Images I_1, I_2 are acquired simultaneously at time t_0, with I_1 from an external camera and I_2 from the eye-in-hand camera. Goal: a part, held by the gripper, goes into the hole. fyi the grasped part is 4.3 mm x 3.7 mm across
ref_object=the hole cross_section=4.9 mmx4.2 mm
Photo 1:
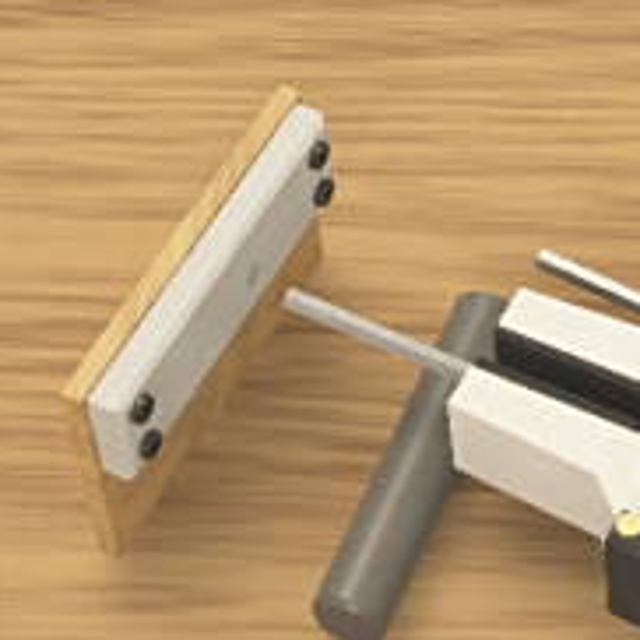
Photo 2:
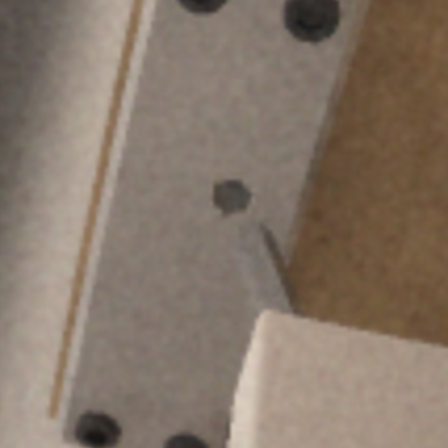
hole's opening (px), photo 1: (255, 274)
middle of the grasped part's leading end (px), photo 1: (285, 296)
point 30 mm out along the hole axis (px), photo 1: (397, 331)
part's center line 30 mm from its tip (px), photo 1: (434, 359)
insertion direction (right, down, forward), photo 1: [-0.90, -0.33, 0.29]
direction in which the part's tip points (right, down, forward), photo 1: [-0.92, -0.39, 0.04]
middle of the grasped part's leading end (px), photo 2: (252, 237)
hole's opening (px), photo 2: (231, 197)
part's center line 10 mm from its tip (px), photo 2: (270, 286)
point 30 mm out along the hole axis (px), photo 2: (201, 371)
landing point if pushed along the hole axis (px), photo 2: (256, 205)
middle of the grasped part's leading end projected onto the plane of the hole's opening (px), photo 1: (256, 284)
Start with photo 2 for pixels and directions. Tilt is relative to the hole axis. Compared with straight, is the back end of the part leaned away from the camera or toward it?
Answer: Toward the camera
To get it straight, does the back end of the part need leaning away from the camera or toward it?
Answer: Away from the camera
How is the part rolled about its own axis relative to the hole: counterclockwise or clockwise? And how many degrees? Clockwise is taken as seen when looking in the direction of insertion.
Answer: Hard to tell from this view: somewhere between 12° clockwise and 18° counterclockwise. A closer look or another angle would help.
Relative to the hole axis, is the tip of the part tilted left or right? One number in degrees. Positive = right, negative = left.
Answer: -14
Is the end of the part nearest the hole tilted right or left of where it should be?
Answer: left
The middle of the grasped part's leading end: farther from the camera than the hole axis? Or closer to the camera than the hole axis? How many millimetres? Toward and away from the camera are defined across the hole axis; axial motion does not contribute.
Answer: farther, 0.5 mm
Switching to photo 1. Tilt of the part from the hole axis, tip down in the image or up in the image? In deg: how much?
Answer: up, 1°
